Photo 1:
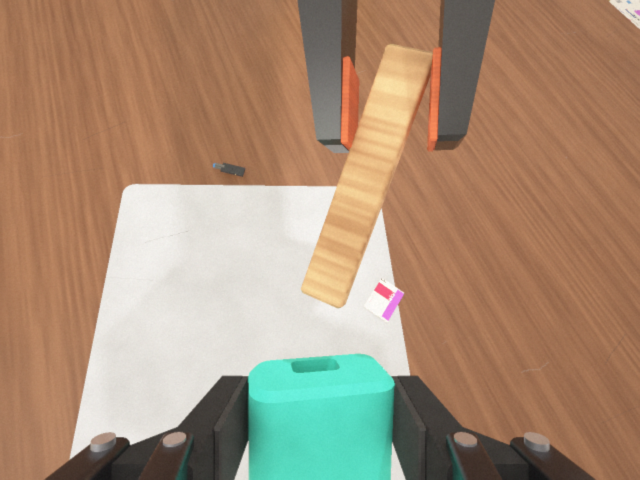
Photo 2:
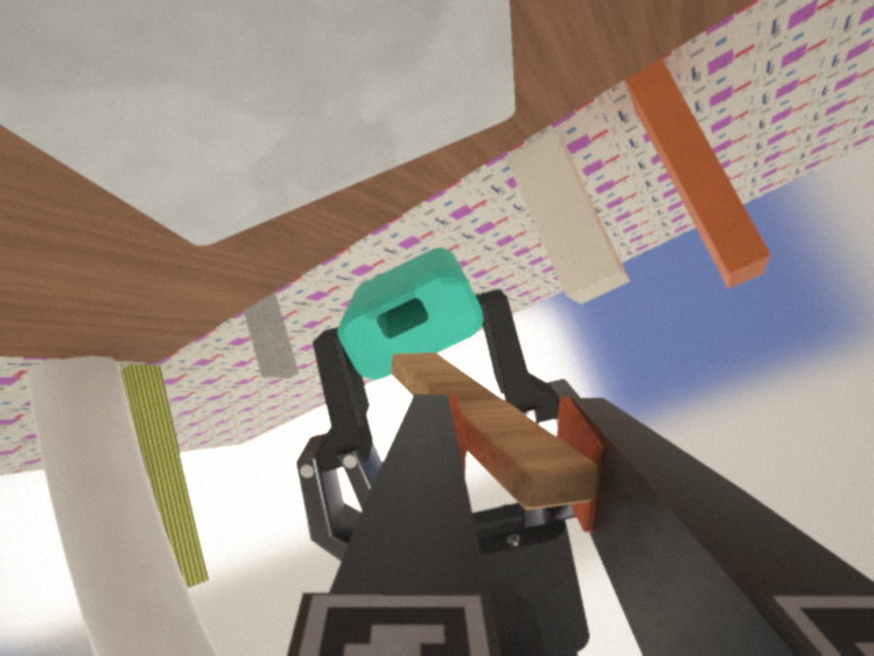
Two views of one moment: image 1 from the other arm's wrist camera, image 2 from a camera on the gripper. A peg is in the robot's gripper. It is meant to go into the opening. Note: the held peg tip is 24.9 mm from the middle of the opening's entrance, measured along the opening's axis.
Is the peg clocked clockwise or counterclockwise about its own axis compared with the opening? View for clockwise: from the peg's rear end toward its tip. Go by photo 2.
Clockwise

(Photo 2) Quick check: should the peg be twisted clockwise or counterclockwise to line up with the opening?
counterclockwise

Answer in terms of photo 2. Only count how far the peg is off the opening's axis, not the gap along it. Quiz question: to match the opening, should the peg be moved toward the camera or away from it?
Toward it

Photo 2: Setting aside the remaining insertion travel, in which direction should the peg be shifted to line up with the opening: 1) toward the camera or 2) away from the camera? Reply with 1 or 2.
1

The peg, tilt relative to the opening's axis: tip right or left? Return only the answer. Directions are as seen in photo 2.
Left

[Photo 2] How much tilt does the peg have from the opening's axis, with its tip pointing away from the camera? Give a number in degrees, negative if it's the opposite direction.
+3

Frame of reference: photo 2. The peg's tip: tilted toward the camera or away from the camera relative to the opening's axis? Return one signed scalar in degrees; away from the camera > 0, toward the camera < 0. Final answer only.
+3
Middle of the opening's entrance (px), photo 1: (315, 365)
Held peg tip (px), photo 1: (322, 299)
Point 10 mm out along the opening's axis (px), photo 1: (315, 336)
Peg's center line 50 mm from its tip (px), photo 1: (379, 142)
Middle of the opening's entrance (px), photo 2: (402, 318)
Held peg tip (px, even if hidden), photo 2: (414, 364)
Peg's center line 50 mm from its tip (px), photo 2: (492, 428)
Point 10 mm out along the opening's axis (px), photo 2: (402, 326)
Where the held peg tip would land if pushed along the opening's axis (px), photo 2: (414, 339)
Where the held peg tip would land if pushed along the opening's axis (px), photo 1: (320, 376)

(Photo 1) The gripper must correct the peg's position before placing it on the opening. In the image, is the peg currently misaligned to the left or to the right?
To the right

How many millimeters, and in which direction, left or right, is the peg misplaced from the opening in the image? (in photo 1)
1.9 mm, right
